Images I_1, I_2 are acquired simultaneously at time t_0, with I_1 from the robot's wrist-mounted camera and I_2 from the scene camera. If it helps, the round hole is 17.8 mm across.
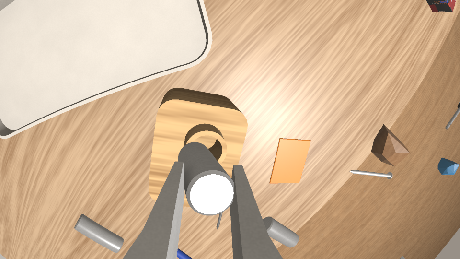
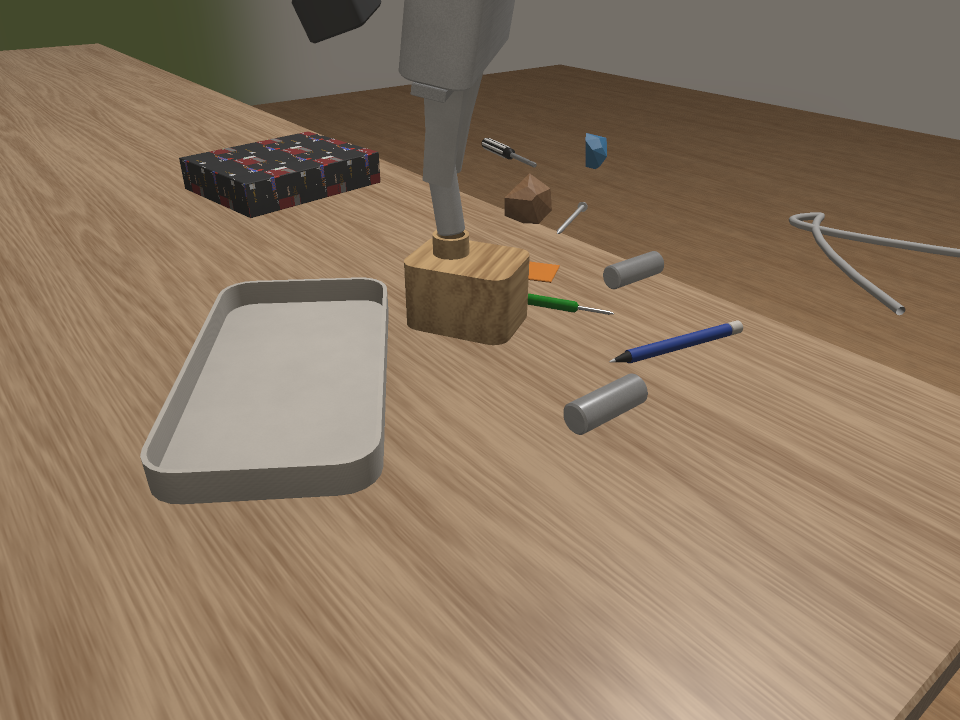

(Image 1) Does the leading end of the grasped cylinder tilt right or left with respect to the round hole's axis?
Left

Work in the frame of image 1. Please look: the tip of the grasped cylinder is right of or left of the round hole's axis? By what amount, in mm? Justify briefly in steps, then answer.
Leading end at (194, 157), round hole at (206, 150)
Gap along the axis ≈ 3.7 mm
Pushed straight in, it lands at (193, 154)
Its miss has a component of 12.6 px left
Scale that way ≈ 1.85 px/mm
Offset = 12.6 / 1.85 = 6.8 mm
Answer: Left, 6.8 mm

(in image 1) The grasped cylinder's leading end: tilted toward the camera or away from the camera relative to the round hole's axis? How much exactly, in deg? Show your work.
Leading end at (194, 157)
30 mm back along its center line: (203, 177)
If it were straight, that would be at (198, 188)
The difference has a component of 9.5 px toward the camera
At about 2.07 px/mm, that's 9.5 / 2.07 = 4.6 mm
Its rear end leans asin(4.6 / 30) = 9° that way, so its leading end points away from the camera
Answer: Away, 9 deg
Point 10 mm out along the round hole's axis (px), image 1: (207, 158)
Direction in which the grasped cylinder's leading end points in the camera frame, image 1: [-0.26, -0.15, 0.95]
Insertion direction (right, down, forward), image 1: [-0.18, -0.32, 0.93]
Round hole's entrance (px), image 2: (450, 234)
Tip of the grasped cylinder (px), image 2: (451, 232)
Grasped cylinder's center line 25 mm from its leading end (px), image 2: (445, 191)
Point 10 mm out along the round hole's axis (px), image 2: (450, 218)
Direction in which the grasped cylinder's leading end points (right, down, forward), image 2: [0.14, 0.90, 0.41]
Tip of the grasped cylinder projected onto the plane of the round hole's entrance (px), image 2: (451, 238)

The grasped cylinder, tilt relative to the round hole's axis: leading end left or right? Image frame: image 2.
Right

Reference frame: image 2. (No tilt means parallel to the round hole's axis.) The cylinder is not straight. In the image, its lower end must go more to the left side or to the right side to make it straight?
left
